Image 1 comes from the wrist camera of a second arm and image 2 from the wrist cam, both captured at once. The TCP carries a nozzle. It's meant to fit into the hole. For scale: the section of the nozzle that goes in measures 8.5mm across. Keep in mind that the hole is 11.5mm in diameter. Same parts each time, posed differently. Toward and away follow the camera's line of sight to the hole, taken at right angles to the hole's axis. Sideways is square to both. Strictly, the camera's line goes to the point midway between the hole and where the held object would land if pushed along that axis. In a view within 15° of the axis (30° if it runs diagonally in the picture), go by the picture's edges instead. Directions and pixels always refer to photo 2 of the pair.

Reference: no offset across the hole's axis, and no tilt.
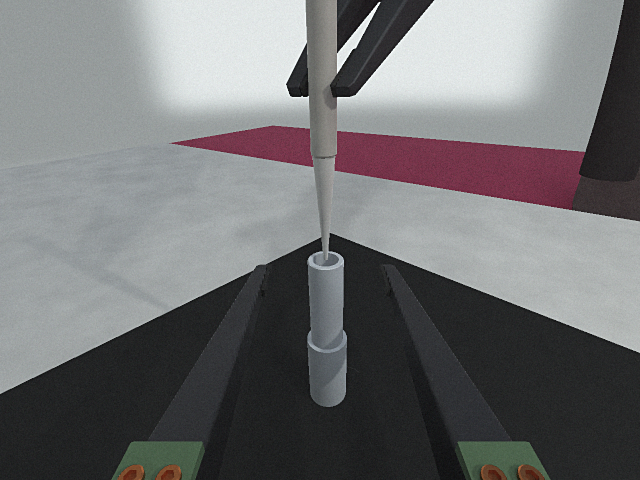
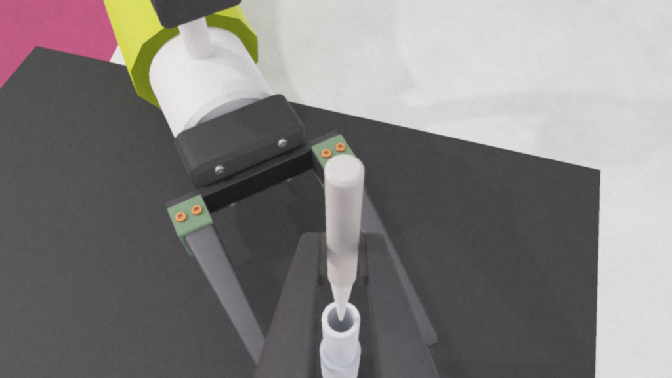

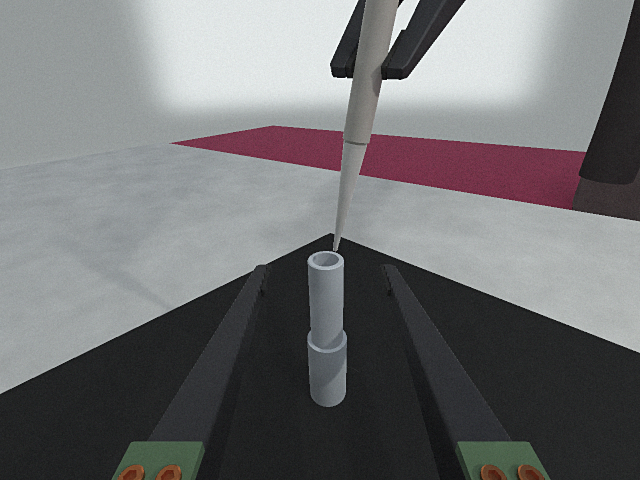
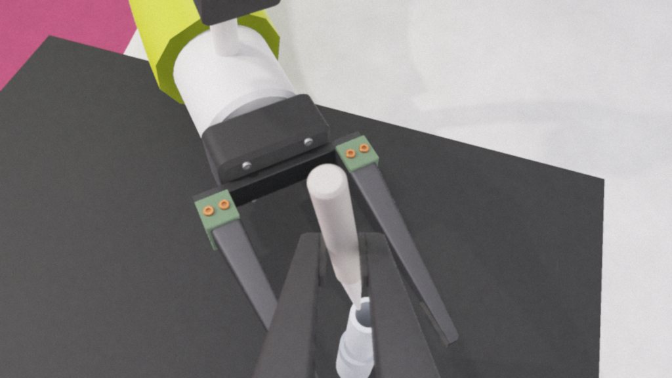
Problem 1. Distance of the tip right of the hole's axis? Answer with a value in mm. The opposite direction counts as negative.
-5
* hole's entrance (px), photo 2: (368, 314)

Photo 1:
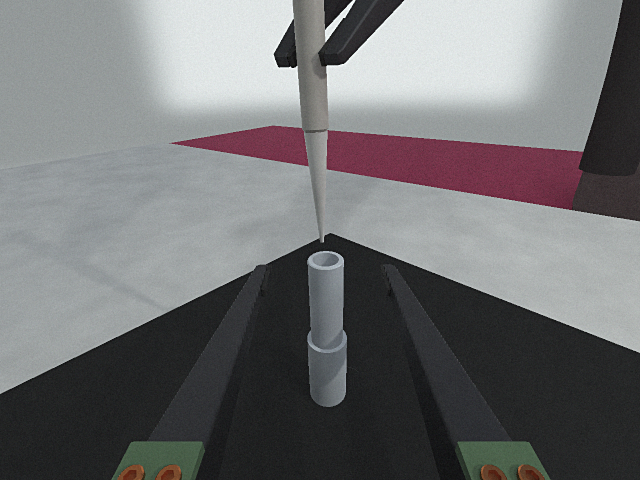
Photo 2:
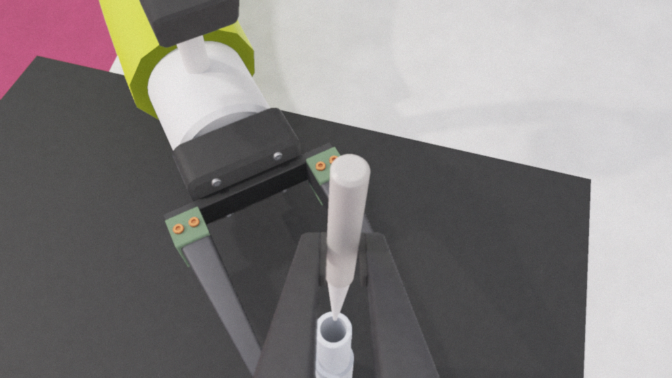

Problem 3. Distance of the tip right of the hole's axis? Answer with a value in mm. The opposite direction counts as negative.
1
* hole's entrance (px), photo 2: (333, 329)

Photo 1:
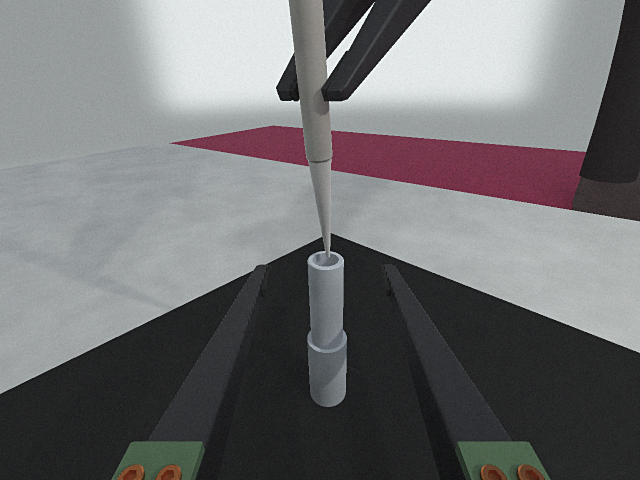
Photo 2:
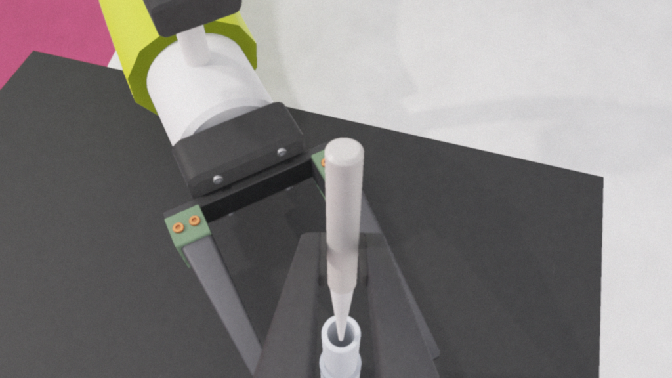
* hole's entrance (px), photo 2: (341, 333)

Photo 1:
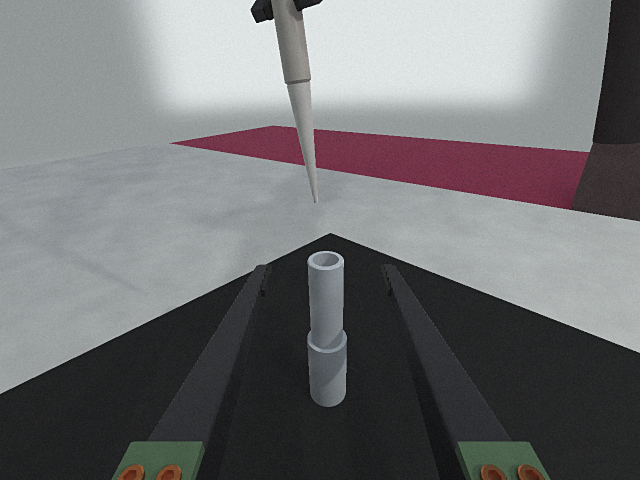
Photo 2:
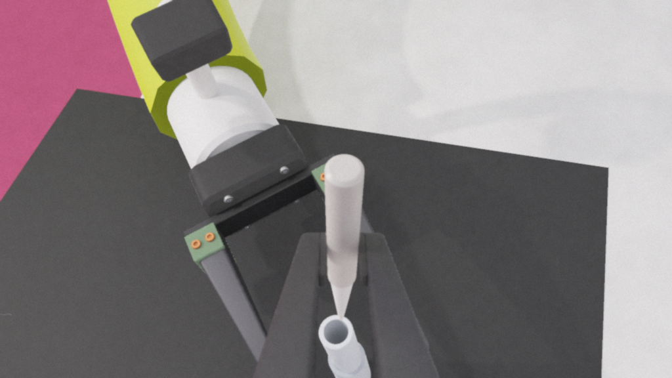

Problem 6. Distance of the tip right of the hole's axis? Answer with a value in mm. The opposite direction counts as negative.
4
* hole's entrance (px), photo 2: (335, 331)

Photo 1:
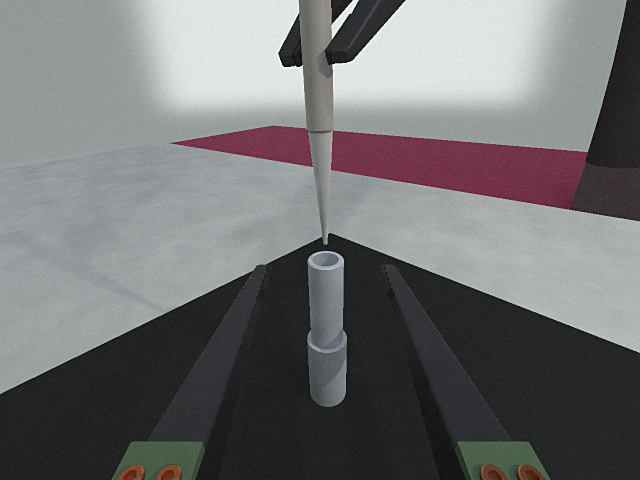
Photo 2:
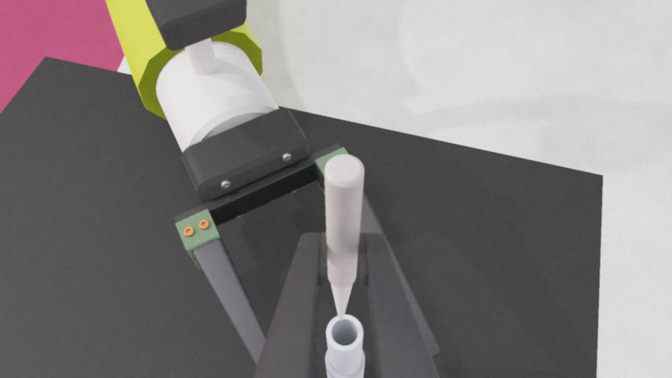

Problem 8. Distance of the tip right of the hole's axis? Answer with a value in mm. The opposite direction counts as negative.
-1
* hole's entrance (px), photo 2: (344, 332)
